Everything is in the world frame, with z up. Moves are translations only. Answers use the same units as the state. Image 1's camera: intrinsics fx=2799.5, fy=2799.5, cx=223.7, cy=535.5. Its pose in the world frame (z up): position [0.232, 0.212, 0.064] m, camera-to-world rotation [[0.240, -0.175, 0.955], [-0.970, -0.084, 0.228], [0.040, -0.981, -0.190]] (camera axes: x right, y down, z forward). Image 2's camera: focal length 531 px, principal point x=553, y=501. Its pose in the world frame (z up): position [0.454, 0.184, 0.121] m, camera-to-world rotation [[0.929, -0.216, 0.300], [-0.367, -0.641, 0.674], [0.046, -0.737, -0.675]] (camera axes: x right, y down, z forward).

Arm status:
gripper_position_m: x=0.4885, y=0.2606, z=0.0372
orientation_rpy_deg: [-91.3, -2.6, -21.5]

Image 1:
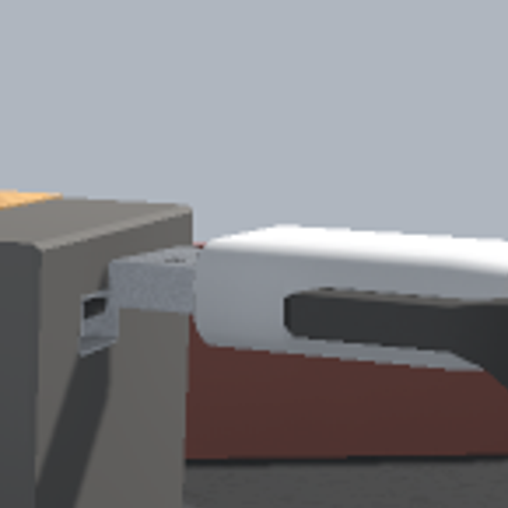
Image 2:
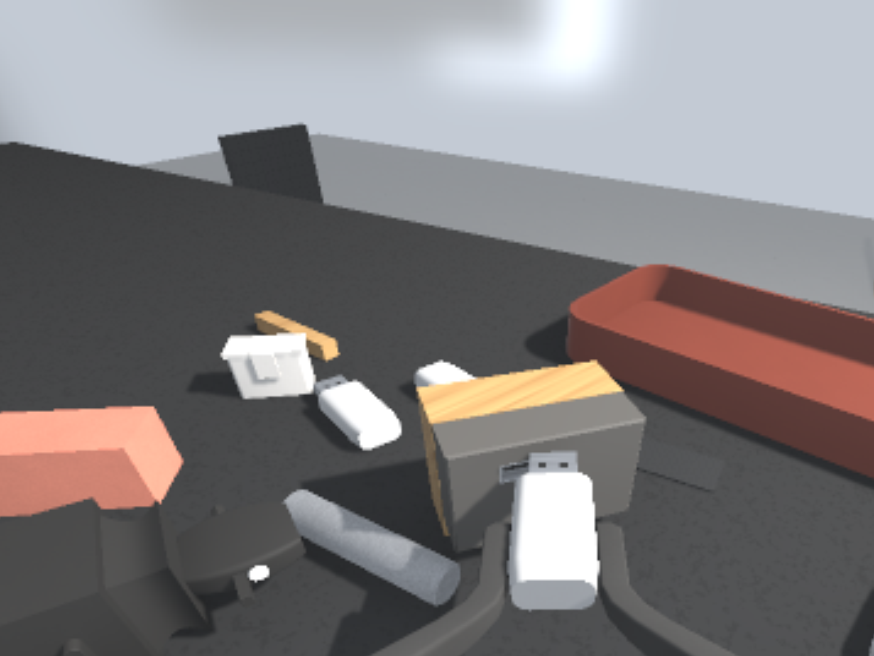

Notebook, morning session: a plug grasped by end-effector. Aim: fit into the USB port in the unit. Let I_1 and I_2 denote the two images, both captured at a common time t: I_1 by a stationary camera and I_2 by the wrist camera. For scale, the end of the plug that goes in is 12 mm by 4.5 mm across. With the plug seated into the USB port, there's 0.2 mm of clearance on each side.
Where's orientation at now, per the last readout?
[-91.3, -2.6, -21.5]

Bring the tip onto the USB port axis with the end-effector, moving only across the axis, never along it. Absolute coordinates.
x=0.4811, y=0.2606, z=0.0334

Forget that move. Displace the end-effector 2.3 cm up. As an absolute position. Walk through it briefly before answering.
Now at x=0.4885, y=0.2606, z=0.0372
Move by x=0.0000, y=0.0000, z=0.0230
x: 0.4885 + 0.0000 = 0.4885
y: 0.2606 + 0.0000 = 0.2606
z: 0.0372 + 0.0230 = 0.0602
So: x=0.4885, y=0.2606, z=0.0602
